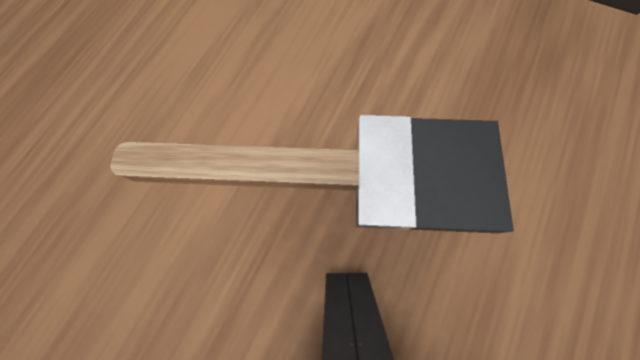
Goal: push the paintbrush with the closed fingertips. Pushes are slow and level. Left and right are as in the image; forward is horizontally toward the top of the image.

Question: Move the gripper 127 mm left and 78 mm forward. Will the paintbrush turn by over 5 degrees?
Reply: Yes.

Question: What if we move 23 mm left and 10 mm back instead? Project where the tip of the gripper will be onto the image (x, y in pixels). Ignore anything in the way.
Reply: (296, 305)

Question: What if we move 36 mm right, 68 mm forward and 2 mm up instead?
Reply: (412, 142)

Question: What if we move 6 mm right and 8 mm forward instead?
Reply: (358, 263)

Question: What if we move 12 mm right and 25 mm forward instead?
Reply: (369, 226)
